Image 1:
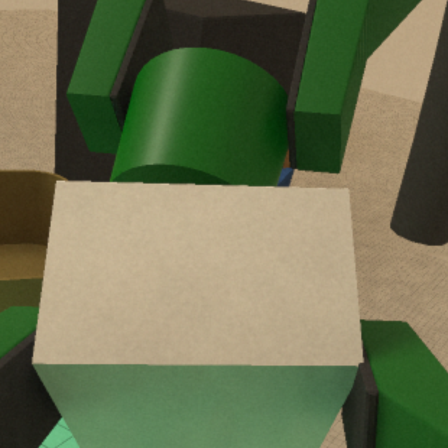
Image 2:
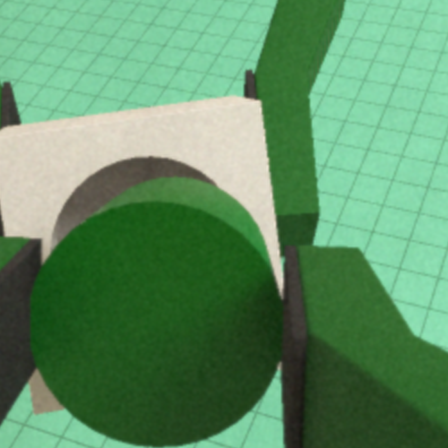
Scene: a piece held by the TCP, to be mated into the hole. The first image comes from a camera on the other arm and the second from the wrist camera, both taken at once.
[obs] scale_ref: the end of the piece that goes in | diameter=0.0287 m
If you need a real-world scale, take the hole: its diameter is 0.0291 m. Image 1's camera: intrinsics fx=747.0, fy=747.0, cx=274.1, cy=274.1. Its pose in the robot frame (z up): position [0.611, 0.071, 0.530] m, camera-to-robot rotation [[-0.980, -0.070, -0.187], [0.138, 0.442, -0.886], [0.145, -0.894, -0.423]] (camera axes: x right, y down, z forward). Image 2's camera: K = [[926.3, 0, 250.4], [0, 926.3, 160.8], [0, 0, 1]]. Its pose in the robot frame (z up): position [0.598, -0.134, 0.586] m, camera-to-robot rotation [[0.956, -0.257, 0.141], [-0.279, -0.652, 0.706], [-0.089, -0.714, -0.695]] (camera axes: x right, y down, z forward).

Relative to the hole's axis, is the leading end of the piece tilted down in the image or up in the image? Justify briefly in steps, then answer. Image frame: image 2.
Leading end at (175, 269)
20 mm back along its center line: (160, 315)
If it were straight, that would be at (190, 304)
The difference has a component of 11.0 px down in the image
At about 8.01 px/mm, that's 11.0 / 8.01 = 1.4 mm
Its back end leans asin(1.4 / 20) = 4° that way, so its leading end points up in the image
=> up
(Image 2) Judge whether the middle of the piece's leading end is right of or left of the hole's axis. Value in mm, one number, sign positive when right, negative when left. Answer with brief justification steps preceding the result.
Leading end at (175, 269), hole at (148, 251)
Gap along the axis ≈ 8.3 mm
Pushed straight in, it lands at (170, 257)
Its miss has a component of 22.3 px right
Scale that way ≈ 6.61 px/mm
Offset = 22.3 / 6.61 = 3.4 mm
=> 3.4
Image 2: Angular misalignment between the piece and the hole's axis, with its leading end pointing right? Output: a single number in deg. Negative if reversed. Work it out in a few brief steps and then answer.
Leading end at (175, 269)
20 mm back along its center line: (160, 315)
If it were straight, that would be at (190, 304)
The difference has a component of 30.2 px left
At about 8.19 px/mm, that's 30.2 / 8.19 = 3.7 mm
Its back end leans asin(3.7 / 20) = 11° that way, so its leading end points right
=> 11
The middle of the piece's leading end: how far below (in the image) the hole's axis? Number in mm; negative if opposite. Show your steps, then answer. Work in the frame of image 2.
Leading end at (175, 269), hole at (148, 251)
Gap along the axis ≈ 8.3 mm
Pushed straight in, it lands at (170, 257)
Its miss has a component of 6.6 px down in the image
Scale that way ≈ 6.49 px/mm
Offset = 6.6 / 6.49 = 1.0 mm
=> 1.0
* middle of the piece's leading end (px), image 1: (185, 216)
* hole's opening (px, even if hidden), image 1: (203, 255)
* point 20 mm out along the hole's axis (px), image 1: (205, 155)
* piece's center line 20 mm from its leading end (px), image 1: (209, 127)
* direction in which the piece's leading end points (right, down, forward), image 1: [-0.16, 0.85, -0.51]
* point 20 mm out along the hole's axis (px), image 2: (158, 281)
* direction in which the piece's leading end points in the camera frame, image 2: [0.01, -0.17, 0.99]
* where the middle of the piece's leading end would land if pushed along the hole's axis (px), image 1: (183, 258)
